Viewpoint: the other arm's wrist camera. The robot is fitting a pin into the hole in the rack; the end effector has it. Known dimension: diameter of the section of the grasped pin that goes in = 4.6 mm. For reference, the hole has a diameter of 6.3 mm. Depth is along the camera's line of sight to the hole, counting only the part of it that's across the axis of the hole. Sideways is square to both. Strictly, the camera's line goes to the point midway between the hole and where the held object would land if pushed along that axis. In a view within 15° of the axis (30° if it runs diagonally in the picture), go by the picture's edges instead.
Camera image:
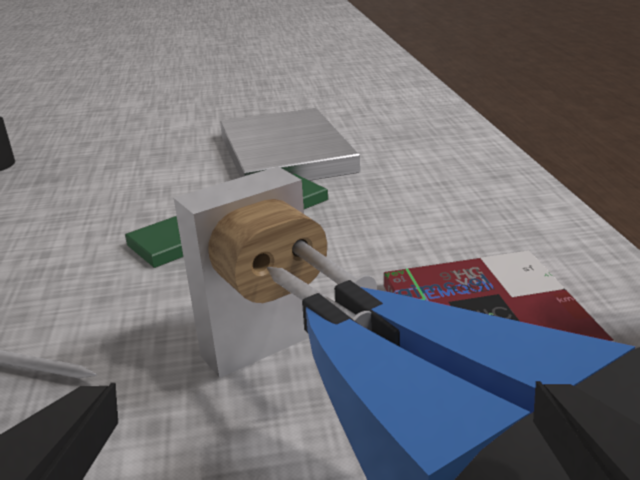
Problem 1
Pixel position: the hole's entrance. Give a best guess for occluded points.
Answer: (262, 263)
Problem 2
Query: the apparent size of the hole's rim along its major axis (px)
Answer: 20 px
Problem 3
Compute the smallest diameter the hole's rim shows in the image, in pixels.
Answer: 16 px
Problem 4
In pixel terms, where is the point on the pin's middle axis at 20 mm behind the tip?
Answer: (303, 291)
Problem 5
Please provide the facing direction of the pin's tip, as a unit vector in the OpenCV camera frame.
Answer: [-0.56, -0.29, 0.78]
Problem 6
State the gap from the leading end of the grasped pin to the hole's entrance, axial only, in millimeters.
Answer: 3 mm
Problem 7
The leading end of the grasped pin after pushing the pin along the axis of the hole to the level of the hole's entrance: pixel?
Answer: (262, 263)
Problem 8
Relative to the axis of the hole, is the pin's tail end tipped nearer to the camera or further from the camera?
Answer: nearer
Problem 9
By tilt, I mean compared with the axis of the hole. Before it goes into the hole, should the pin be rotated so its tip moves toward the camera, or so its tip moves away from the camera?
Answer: It should be rotated so its tip moves toward the camera.
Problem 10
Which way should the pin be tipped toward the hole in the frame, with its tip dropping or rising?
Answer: rising
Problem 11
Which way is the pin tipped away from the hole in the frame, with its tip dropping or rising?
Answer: dropping
